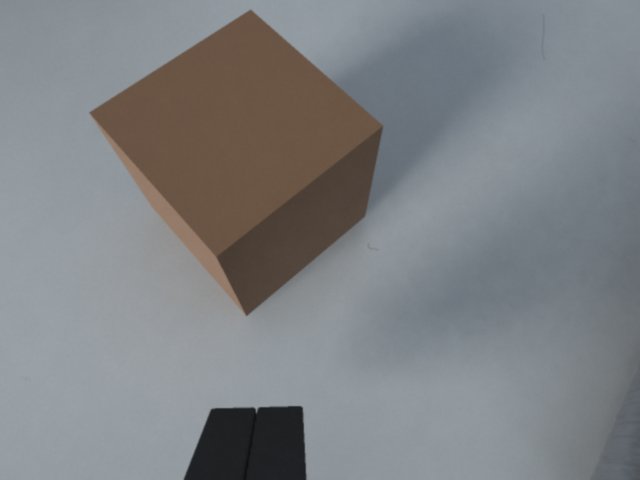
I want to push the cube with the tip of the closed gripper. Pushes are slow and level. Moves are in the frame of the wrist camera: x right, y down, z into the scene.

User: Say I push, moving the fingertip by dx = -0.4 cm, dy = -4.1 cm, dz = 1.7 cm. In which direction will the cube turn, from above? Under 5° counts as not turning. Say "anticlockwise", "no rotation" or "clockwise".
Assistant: clockwise

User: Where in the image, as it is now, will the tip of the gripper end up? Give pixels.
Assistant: (250, 205)
